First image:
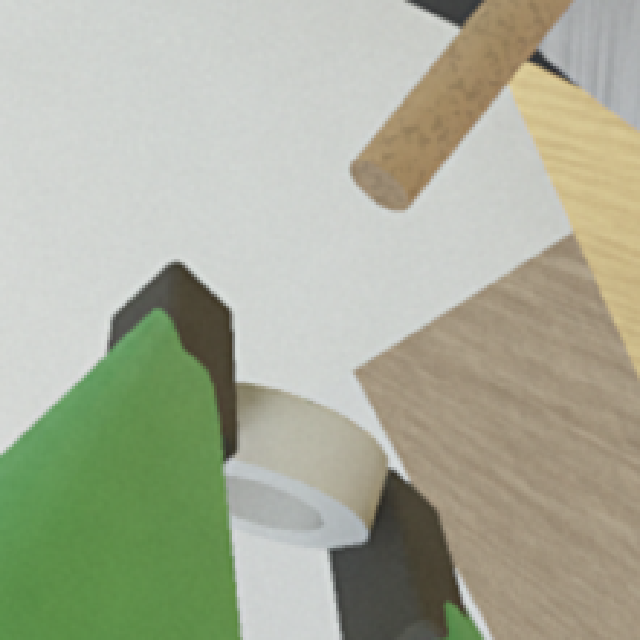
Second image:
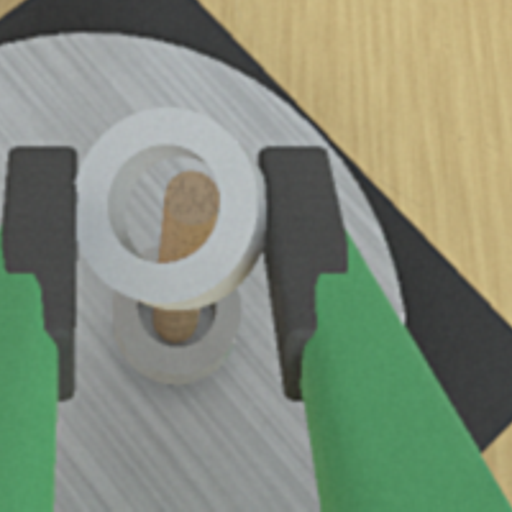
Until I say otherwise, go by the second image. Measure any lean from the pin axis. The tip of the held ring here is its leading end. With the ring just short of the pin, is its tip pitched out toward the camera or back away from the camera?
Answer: Back away from the camera

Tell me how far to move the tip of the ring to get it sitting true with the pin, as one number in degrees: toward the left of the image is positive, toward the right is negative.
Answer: 15°

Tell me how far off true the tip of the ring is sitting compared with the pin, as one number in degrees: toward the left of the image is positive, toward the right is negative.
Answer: -15°

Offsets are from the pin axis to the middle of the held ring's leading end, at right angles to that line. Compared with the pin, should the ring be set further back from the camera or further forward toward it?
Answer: Further back

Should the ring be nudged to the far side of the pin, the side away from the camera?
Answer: Yes

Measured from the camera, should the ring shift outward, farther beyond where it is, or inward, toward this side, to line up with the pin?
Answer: Outward

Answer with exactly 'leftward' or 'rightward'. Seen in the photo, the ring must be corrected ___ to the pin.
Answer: rightward
